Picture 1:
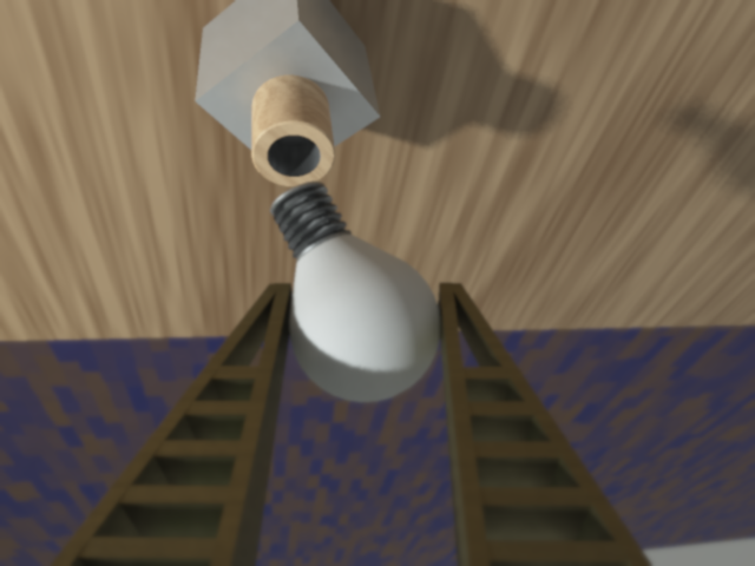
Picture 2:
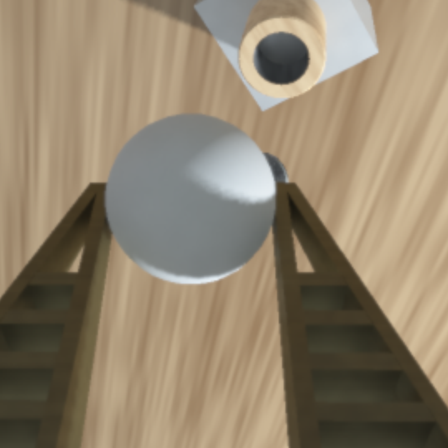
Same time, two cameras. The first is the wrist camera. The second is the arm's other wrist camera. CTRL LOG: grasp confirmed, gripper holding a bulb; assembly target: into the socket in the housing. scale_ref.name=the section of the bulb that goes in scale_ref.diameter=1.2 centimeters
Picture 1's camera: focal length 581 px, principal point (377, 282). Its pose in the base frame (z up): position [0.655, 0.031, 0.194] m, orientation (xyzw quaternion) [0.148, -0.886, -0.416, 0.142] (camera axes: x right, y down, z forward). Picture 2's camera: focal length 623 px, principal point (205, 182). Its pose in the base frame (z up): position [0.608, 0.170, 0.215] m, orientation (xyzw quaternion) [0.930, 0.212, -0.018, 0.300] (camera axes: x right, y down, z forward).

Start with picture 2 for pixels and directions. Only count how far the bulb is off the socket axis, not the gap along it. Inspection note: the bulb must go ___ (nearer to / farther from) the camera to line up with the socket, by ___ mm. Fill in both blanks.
Nearer to, 14.0 mm
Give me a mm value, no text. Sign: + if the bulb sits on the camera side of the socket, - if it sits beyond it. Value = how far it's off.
-14.0
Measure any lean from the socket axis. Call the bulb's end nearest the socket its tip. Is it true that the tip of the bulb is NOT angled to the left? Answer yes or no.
yes
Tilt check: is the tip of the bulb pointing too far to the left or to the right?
right
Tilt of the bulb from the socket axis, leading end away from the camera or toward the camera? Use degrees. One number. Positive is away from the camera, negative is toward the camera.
24
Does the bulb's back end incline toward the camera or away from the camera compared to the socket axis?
toward
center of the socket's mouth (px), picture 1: (293, 156)
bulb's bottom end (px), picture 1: (297, 197)
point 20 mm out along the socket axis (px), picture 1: (297, 215)
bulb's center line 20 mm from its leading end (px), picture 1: (345, 288)
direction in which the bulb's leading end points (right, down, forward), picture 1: [-0.47, -0.86, 0.18]
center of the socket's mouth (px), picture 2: (281, 59)
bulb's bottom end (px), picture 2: (262, 181)
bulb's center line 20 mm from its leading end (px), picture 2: (214, 192)
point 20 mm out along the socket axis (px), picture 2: (275, 98)
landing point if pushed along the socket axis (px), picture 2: (272, 113)
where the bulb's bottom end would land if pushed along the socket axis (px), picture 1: (291, 106)
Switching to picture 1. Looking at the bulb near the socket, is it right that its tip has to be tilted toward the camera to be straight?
No
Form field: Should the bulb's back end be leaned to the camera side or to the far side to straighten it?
The back end should be leaned 24° to the camera side.
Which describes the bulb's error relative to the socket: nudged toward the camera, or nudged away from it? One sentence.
It's nudged toward the camera.
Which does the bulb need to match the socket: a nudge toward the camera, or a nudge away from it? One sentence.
It needs a nudge away from the camera.
